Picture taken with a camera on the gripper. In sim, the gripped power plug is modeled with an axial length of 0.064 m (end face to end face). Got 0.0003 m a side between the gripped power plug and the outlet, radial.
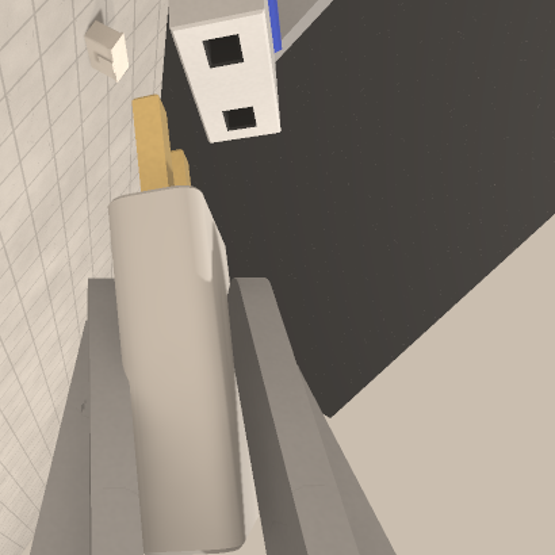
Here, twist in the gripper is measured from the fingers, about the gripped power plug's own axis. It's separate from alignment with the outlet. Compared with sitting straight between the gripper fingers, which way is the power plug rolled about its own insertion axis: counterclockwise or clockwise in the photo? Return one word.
counterclockwise
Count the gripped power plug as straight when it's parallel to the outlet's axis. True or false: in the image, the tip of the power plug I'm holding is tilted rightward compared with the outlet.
False
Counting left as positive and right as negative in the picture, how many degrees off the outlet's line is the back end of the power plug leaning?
-3°
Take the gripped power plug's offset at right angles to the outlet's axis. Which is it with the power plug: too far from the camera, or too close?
Too close to the camera, 3.0 mm.
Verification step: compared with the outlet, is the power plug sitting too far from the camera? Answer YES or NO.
NO
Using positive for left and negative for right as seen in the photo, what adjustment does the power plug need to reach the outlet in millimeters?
-11.8 mm
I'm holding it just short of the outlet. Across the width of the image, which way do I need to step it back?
To the right.
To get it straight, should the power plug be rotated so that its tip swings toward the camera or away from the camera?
Away from the camera
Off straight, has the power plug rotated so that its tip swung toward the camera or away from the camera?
Toward the camera
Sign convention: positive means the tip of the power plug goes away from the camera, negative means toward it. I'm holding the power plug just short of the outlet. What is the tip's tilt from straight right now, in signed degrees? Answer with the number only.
-4
